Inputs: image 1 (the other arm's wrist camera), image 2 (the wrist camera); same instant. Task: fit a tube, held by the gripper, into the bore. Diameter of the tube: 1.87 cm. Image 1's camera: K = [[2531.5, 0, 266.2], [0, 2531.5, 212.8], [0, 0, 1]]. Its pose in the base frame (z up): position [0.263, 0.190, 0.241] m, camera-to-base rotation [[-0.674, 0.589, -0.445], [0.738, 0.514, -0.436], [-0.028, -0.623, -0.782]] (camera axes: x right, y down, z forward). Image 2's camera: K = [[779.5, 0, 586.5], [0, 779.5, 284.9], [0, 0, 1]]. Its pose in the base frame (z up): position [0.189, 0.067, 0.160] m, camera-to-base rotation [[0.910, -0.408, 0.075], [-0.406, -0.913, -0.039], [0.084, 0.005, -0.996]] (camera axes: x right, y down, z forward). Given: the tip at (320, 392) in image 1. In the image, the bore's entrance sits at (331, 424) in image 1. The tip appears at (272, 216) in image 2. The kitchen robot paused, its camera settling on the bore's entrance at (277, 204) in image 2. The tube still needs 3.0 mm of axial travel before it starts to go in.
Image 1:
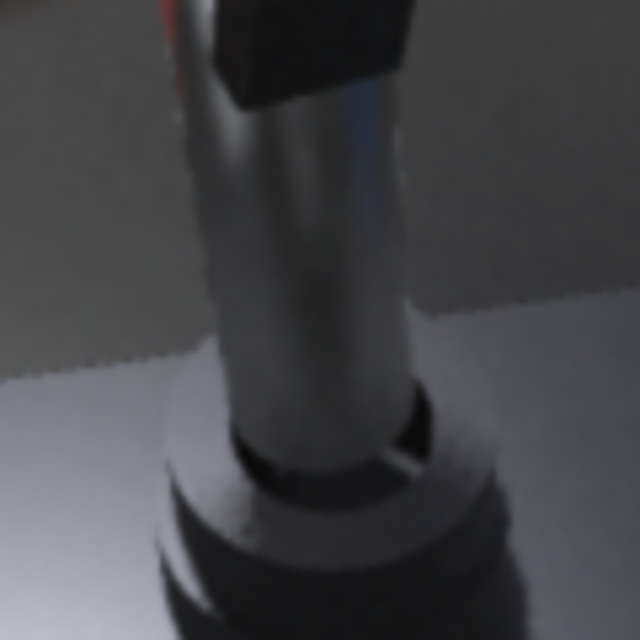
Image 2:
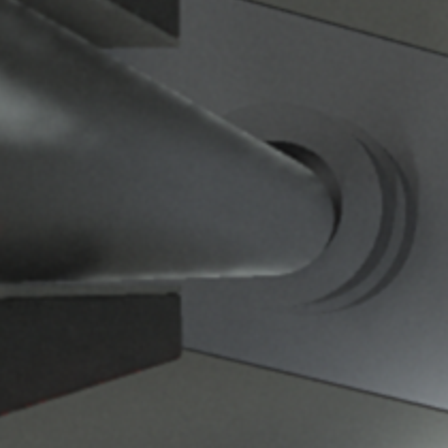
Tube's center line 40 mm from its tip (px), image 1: (291, 134)
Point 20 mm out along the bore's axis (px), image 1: (329, 306)
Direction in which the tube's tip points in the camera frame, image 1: [0.08, 0.62, 0.78]
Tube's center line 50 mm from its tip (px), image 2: (133, 181)
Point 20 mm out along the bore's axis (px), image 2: (232, 190)
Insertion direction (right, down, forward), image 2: [-0.08, -0.01, 1.00]
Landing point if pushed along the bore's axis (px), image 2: (278, 217)
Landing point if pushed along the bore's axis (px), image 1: (321, 409)

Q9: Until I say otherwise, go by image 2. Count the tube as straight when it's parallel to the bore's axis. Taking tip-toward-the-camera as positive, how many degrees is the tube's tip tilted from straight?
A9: -3 degrees

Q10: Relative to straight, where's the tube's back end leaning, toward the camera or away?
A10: It's leaning toward the camera.

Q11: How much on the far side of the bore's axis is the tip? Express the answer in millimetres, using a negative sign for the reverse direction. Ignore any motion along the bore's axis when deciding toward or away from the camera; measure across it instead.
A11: -0.8
